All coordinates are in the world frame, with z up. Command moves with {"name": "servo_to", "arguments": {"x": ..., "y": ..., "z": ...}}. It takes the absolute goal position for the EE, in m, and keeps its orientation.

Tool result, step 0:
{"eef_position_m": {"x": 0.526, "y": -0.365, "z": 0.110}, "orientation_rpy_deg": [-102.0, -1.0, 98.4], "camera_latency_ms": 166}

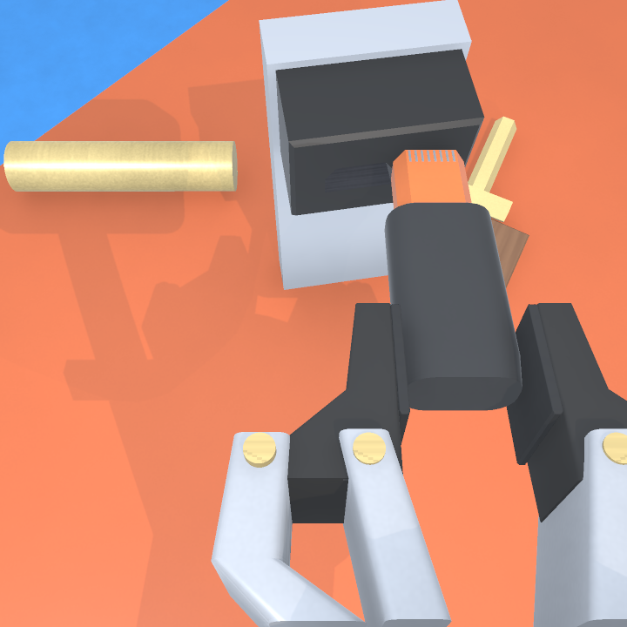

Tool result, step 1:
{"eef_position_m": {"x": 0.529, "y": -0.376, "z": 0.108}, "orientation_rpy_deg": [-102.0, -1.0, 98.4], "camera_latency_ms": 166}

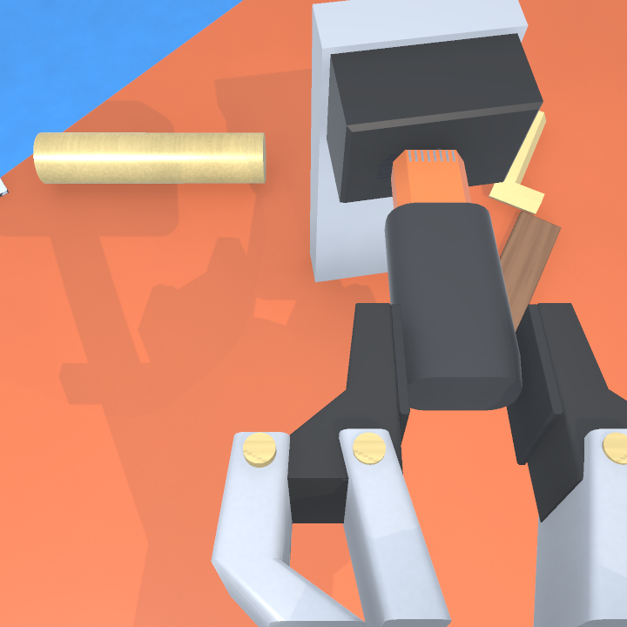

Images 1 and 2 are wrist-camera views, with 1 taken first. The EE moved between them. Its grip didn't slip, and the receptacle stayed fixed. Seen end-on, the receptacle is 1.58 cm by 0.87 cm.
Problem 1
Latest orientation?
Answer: [-102.0, -1.0, 98.4]
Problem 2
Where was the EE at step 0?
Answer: {"x": 0.526, "y": -0.365, "z": 0.110}
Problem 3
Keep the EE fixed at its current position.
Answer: {"name": "servo_to", "arguments": {"x": 0.529, "y": -0.376, "z": 0.108}}
